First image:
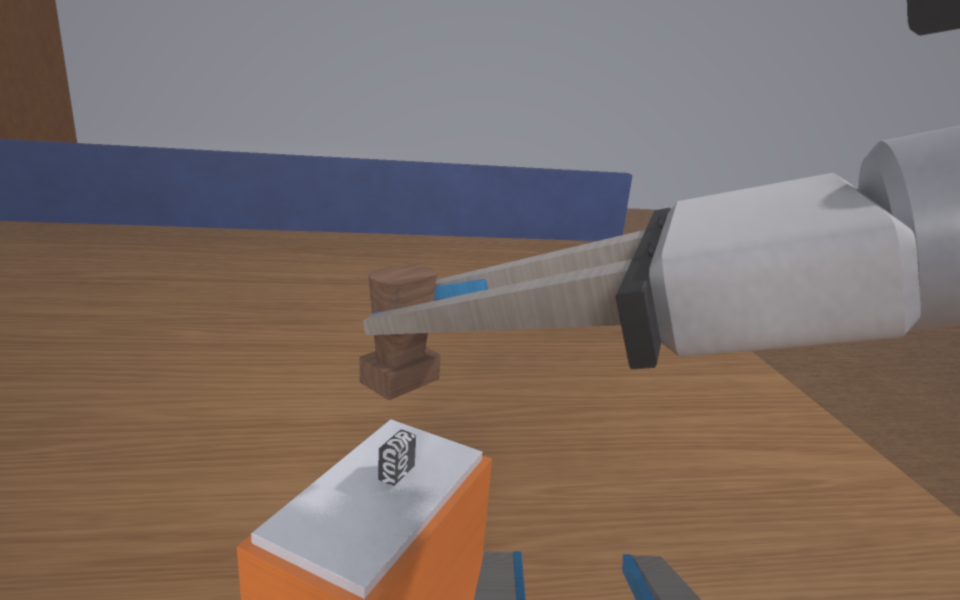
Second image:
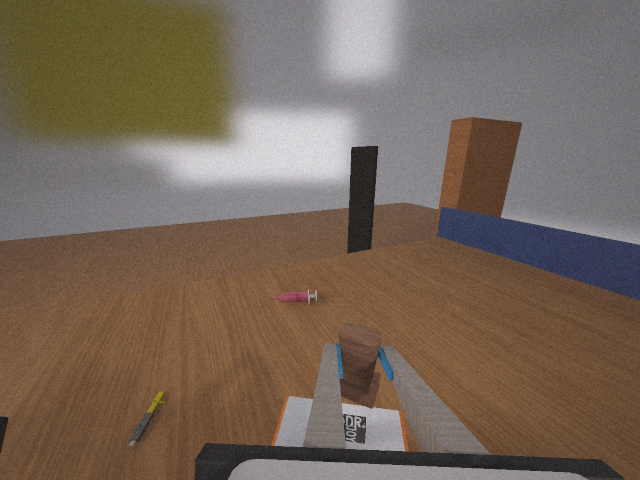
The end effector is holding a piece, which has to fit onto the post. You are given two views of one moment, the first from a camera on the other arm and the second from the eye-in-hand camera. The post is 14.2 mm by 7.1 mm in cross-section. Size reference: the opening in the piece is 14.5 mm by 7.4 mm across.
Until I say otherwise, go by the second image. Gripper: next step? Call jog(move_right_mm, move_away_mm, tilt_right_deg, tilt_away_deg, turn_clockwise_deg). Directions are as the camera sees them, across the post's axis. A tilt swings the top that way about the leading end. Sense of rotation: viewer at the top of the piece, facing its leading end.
jog(0.0, 0.0, 0, 0, -17)
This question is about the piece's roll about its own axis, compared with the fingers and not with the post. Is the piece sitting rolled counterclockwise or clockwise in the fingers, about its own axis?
clockwise
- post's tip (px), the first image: [397, 437]
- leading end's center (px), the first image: [399, 380]
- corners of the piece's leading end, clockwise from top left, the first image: [357, 382], [410, 362], [440, 379], [388, 401]
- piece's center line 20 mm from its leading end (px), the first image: [401, 328]
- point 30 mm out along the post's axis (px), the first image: [400, 364]
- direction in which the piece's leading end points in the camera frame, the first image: [-0.08, 0.93, 0.36]
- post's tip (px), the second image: [354, 418]
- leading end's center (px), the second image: [356, 389]
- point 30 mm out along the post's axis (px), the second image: [356, 381]
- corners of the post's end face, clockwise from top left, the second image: [346, 414], [363, 417], [363, 422], [345, 420]
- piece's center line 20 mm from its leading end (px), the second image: [358, 362]
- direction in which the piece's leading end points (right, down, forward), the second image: [0.00, 0.95, 0.31]
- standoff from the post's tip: 23 mm
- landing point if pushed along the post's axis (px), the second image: [354, 418]
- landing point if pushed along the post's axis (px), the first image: [397, 437]
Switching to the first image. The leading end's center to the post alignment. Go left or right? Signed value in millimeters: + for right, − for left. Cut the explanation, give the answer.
0
